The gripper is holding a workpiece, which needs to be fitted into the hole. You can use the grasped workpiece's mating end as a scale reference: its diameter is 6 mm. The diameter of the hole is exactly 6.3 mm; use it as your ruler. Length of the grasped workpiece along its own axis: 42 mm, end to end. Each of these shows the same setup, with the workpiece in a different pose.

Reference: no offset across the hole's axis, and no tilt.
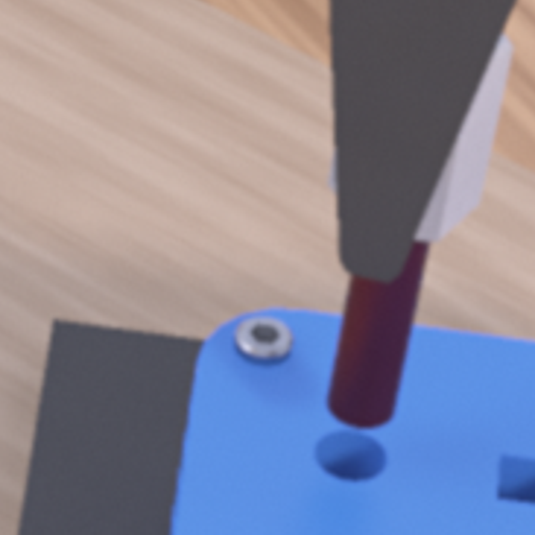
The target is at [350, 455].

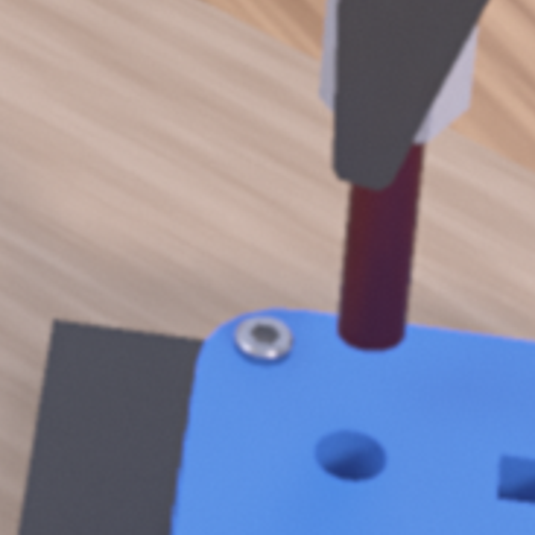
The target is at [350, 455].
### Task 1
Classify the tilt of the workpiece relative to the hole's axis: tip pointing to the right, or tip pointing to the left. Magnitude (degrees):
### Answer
right, 4°
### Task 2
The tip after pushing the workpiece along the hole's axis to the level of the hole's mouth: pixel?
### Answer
[358, 394]

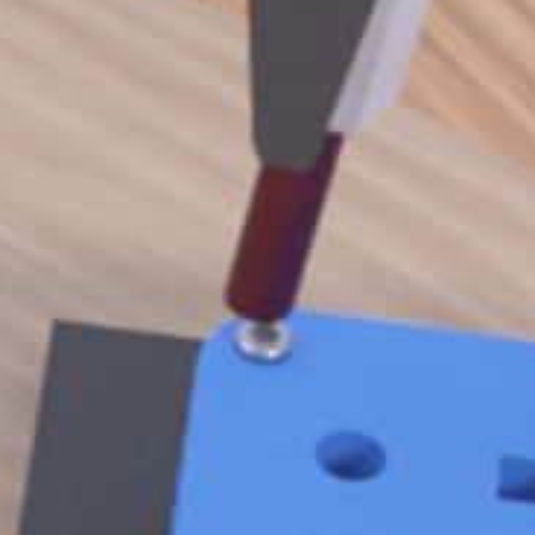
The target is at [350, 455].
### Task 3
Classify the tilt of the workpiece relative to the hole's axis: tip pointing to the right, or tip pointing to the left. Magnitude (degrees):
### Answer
left, 5°
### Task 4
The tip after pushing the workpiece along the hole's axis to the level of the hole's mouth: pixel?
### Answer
[230, 461]

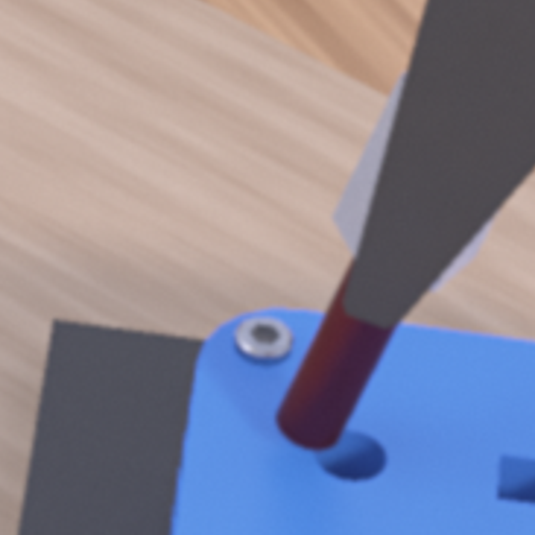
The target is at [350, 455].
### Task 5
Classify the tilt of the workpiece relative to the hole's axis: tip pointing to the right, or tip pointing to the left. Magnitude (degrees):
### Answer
left, 11°
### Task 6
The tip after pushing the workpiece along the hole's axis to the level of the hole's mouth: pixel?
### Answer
[304, 443]

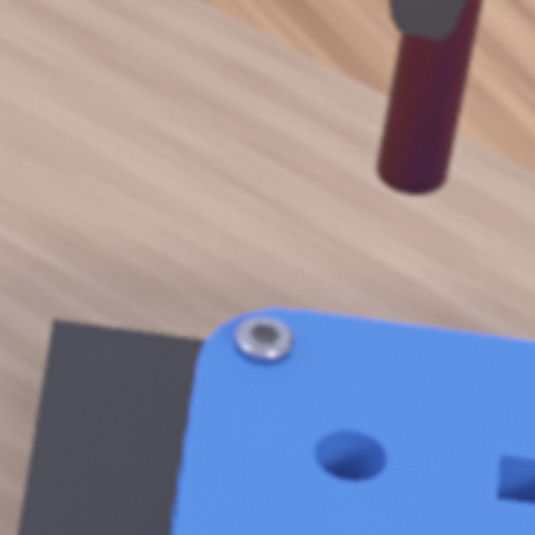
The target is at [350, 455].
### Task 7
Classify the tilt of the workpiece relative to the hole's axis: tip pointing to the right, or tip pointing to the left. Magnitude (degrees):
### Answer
0°
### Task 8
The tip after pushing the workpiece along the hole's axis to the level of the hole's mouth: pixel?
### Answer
[364, 405]

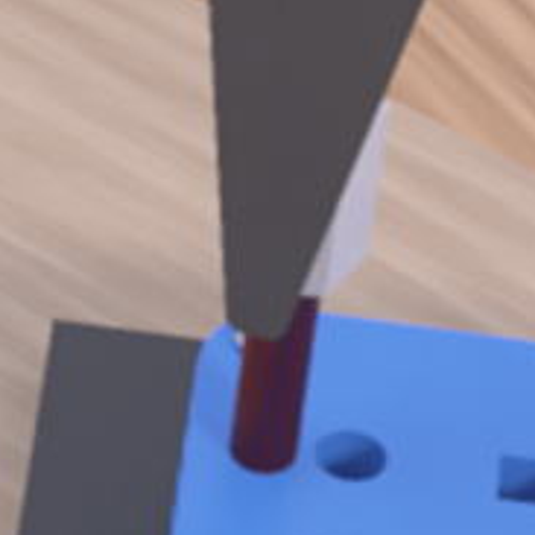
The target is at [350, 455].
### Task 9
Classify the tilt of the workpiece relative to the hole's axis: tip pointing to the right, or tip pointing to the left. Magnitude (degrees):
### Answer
right, 1°
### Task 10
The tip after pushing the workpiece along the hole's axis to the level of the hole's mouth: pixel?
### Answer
[262, 452]

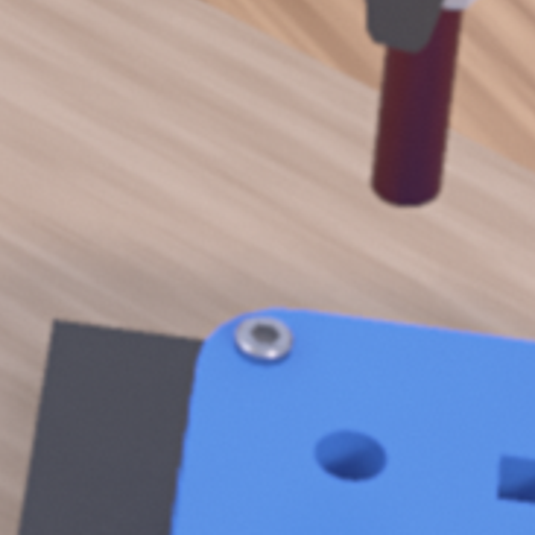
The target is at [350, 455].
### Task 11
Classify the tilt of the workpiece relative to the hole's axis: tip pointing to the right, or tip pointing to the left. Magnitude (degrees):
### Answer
right, 3°
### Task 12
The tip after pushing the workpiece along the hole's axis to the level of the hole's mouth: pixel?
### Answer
[367, 374]

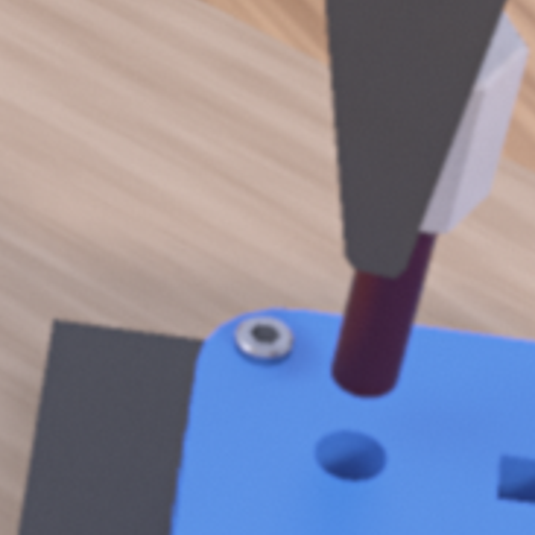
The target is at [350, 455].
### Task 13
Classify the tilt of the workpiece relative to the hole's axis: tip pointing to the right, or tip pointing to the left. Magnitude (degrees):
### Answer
left, 2°
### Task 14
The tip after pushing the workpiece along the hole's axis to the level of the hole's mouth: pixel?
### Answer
[354, 425]
